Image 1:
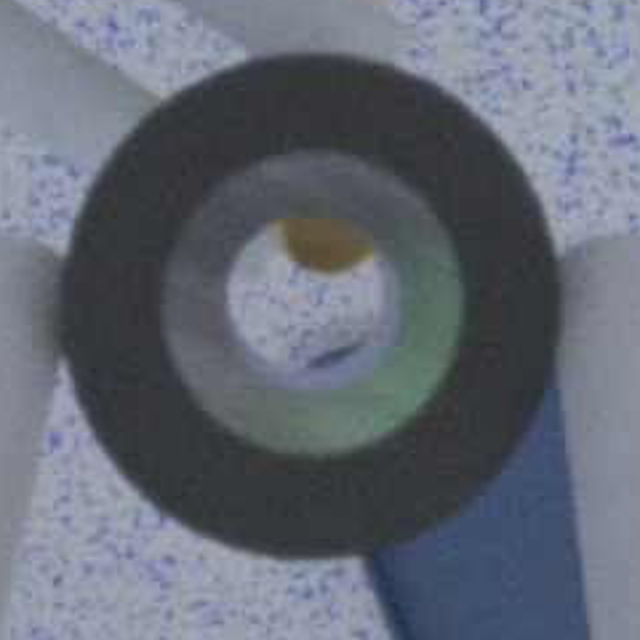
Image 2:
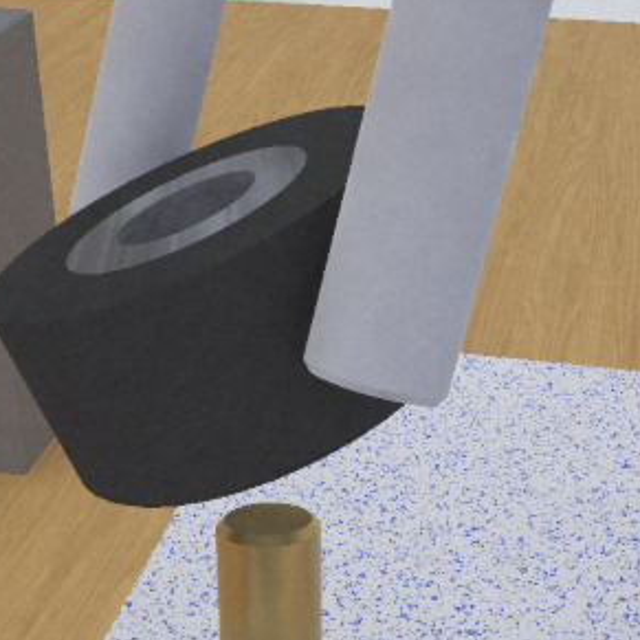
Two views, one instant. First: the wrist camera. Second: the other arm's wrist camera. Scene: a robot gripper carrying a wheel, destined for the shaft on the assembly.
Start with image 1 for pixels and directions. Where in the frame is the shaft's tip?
[328, 230]

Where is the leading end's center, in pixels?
[305, 292]

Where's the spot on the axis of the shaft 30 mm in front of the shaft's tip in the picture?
[317, 391]

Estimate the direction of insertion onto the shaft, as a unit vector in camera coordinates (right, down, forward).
[0.00, -0.27, 0.96]

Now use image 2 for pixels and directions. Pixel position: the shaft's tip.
[268, 518]

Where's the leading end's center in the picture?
[271, 387]

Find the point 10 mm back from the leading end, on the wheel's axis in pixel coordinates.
[225, 290]

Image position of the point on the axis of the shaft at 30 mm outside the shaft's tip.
[260, 196]

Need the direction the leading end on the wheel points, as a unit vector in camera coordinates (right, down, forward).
[0.39, 0.82, 0.42]

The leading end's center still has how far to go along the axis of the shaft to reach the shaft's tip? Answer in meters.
0.0132 m

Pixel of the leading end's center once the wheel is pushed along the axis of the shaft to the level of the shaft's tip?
[274, 523]

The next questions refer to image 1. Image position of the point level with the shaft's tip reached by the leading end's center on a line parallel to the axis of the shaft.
[311, 229]

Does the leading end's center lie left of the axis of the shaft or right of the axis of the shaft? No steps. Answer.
Left

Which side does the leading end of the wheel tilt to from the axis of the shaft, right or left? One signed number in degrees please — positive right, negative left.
-2

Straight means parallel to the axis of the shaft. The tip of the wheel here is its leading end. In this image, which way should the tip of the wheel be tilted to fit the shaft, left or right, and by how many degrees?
Right, 2 degrees

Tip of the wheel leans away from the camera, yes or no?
Yes

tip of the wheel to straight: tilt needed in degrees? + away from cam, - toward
-24°
